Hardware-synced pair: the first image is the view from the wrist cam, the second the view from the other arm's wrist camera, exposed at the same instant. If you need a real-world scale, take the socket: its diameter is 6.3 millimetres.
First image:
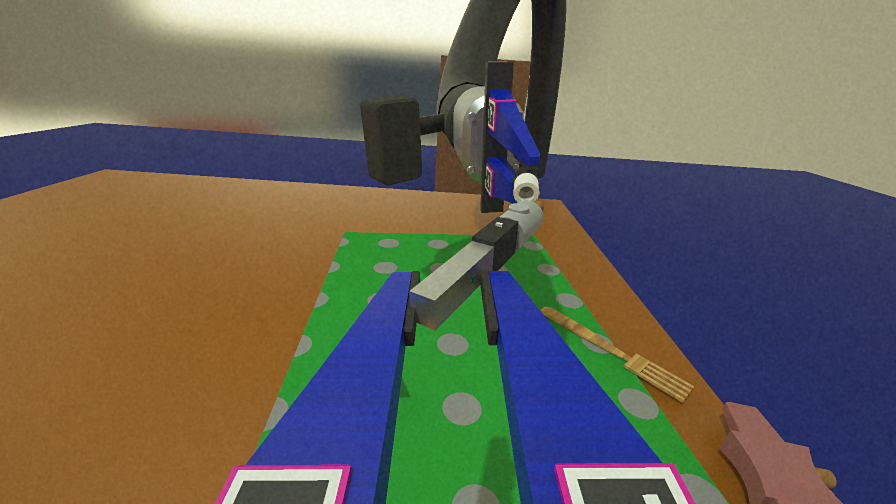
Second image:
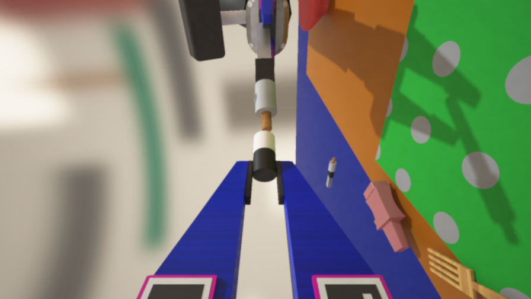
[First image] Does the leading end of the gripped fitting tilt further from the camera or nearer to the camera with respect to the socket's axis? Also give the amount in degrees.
Further, 5°
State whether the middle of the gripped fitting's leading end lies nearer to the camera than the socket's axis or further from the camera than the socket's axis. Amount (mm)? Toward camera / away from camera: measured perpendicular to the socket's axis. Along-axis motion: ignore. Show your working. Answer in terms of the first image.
The first image: leading end at [537, 207], socket at [526, 193]
The second image: leading end at [266, 129], socket at [264, 137]
Let g be the gap along the axis, d the offset away from the first image's camera, and s the offset to the right in the first image
s ≈ 4.1 mm
In the first image it looks 5.5 mm out along the axis: 0.35 g + 0.94 d - 0.03 s = 5.5
In the second image it looks 4.5 mm out along the axis: 0.7 g - 0.1 d - 0.71 s = 4.5
Solving: g = 10.9 mm, d = 1.9 mm
So: Further, 1.9 mm
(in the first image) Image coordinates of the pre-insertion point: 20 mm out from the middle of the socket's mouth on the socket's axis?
[526, 212]
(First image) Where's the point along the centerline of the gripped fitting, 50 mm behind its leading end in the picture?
[480, 258]
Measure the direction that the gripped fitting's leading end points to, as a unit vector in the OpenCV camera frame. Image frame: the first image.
[0.53, -0.41, 0.74]
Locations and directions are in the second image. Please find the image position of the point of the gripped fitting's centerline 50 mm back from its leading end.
[264, 61]
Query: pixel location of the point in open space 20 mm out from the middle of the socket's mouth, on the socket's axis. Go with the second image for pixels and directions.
[264, 113]
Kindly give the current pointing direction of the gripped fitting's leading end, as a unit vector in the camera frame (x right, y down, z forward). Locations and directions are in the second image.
[0.03, 0.94, -0.35]
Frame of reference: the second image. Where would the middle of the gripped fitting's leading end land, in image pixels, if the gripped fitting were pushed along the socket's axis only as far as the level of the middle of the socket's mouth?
[267, 143]
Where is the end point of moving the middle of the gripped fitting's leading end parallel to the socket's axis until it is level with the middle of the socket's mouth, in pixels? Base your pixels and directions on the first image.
[536, 197]
